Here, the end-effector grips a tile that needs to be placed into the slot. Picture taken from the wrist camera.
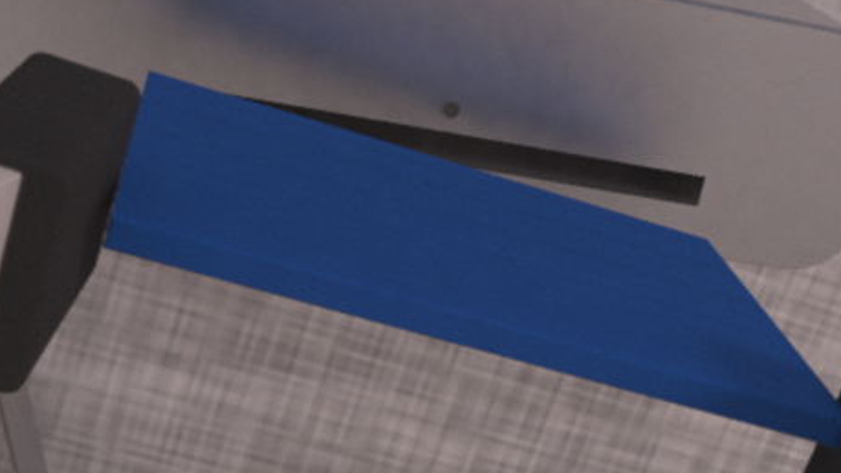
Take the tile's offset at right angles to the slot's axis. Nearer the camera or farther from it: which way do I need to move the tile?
Farther from it.

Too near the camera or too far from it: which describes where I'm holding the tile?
Too near the camera.

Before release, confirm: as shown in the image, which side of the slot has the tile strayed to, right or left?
Left

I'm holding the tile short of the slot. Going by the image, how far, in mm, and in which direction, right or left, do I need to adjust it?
1.7 mm, right

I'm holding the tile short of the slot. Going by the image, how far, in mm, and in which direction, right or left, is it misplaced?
1.7 mm, left

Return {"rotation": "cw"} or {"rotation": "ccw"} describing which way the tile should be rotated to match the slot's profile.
{"rotation": "ccw"}

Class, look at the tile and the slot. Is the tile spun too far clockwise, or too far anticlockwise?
clockwise
